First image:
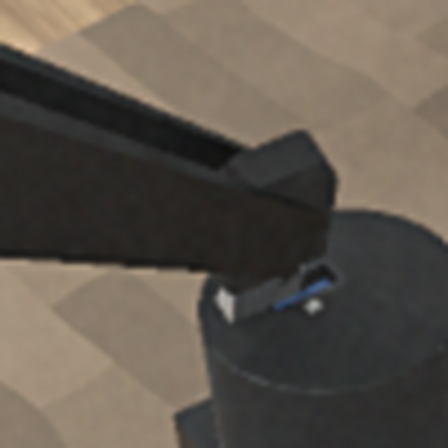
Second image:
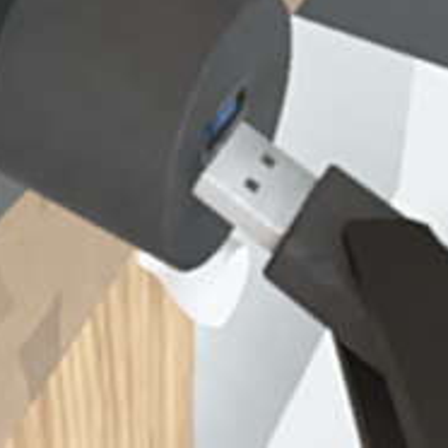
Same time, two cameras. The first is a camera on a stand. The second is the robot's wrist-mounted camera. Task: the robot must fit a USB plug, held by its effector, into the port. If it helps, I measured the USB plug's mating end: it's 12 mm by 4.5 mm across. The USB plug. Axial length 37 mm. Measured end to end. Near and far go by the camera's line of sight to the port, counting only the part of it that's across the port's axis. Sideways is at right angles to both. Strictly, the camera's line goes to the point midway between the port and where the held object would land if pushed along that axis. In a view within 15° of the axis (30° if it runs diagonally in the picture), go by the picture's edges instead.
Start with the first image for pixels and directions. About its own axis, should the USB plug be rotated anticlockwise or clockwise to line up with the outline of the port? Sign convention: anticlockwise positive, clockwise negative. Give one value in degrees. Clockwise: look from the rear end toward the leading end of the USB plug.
0

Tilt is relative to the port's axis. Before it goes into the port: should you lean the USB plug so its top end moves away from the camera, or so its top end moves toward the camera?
away

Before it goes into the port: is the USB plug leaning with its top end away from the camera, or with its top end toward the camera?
toward

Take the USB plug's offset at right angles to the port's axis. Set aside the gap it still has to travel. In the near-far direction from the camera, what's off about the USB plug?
It's too near the camera.

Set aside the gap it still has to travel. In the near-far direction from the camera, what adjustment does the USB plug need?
Move it farther from the camera.

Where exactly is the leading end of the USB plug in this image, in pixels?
(258, 297)

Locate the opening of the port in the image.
(297, 287)

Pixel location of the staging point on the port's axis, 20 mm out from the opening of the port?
(284, 187)

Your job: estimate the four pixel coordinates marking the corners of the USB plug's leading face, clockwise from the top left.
(216, 300), (286, 270), (300, 293), (231, 323)

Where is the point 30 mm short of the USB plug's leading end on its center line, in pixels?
(274, 187)

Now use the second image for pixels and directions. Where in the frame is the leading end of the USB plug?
(216, 154)

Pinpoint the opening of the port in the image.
(226, 119)

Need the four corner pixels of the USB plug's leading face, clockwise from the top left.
(241, 119), (229, 139), (190, 191), (202, 171)

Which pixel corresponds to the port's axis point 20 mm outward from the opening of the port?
(370, 181)

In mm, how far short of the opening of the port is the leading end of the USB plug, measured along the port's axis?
2 mm

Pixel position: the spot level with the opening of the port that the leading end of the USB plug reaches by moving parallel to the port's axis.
(203, 148)

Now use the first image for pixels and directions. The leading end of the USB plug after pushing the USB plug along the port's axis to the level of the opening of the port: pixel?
(260, 306)

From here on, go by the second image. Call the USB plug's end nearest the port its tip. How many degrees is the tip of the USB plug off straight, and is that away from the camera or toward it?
14°, toward the camera

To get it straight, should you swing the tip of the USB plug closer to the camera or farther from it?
farther
